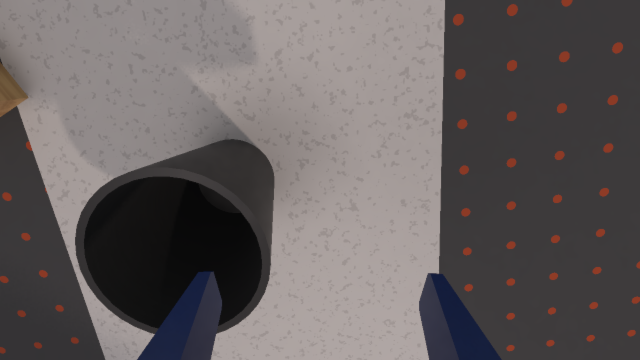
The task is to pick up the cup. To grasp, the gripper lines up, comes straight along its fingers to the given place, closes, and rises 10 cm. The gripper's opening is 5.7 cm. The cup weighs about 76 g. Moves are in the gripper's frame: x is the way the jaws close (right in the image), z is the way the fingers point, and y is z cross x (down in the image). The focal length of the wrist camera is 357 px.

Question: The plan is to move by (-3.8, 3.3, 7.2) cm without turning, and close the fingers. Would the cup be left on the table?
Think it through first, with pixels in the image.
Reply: Open fingertips: (186, 201) and (302, 202)
Their height above the table: 7.1 cm
Way in: clear.
The fingers overlap it by 4.1 cm from their tips.
Width at the pads: 0.8 cm
Once gripped, the pads press on it about 20° from head-on.
Weight: about 76 g
Center of mass: (213, 207)
The pads can hold that.
Answer: No
